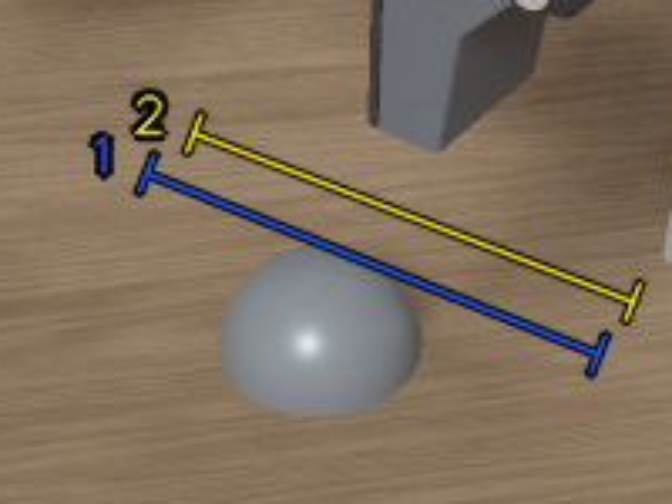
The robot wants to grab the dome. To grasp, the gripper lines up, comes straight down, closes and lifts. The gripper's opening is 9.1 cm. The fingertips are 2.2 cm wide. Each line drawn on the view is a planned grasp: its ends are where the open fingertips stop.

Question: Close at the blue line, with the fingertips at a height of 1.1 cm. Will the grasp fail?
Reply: Yes
